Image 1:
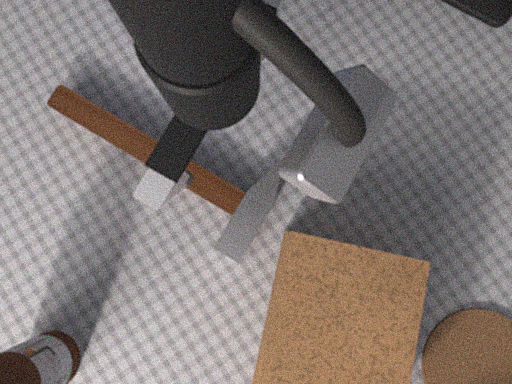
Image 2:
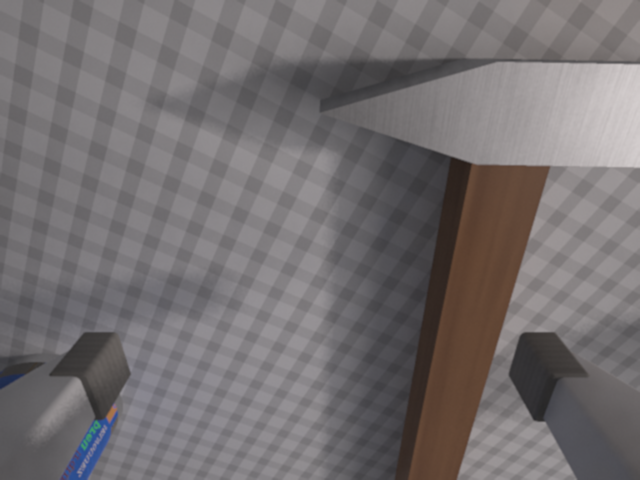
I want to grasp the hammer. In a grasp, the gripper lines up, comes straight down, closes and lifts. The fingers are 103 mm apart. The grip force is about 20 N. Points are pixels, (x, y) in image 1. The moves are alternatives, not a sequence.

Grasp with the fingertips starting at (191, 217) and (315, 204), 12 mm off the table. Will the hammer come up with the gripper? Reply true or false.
true

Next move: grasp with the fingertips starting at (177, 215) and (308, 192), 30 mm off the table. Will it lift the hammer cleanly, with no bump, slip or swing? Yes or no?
No

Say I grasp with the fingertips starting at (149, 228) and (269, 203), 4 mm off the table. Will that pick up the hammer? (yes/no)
no

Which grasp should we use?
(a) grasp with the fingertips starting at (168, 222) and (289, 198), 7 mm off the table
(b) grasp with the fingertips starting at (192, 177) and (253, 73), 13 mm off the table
(a)

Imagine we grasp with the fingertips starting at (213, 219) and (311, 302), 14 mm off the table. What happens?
A finger hits the box on the way in.

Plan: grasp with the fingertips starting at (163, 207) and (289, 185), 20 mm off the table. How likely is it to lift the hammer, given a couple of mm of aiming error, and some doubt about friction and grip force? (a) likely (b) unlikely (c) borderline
a
